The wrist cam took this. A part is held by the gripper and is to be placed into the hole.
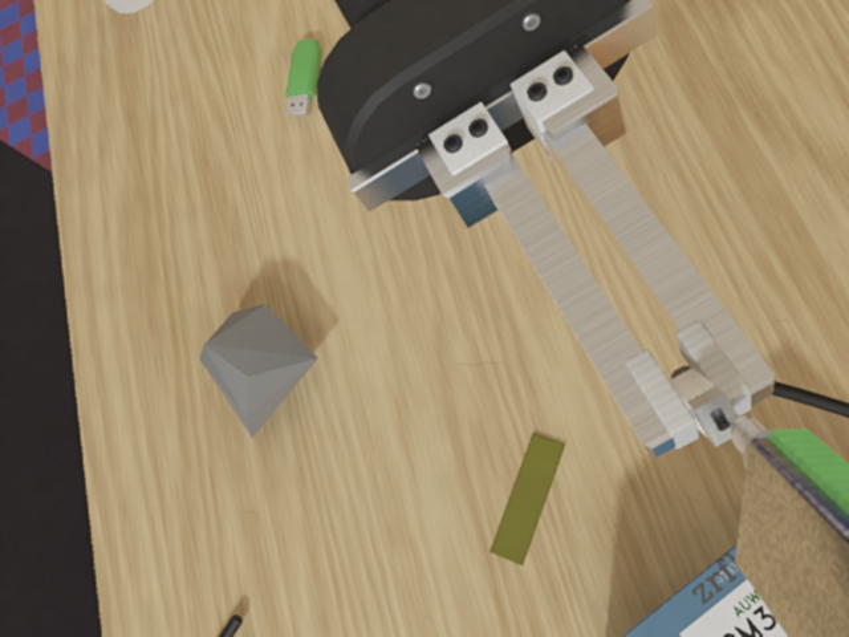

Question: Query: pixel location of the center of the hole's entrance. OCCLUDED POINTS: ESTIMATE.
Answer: [720, 420]
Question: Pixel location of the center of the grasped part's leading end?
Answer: [736, 423]
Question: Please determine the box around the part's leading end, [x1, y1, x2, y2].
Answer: [727, 412, 744, 434]
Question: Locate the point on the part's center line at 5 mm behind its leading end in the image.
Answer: [746, 434]
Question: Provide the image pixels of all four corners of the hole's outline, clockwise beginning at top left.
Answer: [709, 413], [720, 407], [731, 426], [720, 432]
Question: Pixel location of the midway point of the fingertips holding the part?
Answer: [823, 501]
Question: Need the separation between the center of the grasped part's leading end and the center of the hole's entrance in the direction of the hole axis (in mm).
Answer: 5
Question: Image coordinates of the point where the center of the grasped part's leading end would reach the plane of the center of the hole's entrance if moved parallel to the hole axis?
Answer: [727, 416]
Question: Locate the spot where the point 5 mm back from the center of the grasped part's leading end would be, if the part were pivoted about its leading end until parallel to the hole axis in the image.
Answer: [744, 431]
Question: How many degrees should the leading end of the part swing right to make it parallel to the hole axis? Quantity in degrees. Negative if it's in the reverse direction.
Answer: 4.8
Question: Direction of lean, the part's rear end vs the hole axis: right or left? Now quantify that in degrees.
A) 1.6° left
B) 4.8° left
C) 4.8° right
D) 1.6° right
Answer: C
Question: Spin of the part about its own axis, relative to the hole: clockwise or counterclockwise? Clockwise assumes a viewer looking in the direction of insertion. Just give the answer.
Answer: Clockwise
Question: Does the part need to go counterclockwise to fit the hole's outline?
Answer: Yes
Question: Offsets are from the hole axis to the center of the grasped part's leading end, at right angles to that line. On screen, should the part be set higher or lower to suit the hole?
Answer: lower
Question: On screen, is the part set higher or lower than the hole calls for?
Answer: higher
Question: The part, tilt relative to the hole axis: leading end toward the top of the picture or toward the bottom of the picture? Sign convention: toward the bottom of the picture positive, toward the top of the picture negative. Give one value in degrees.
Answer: -7.5
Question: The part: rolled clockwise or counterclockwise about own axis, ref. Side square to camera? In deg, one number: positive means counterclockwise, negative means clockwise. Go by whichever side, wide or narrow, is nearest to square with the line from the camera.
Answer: -21.8
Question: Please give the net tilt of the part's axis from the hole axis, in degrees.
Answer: 9.0
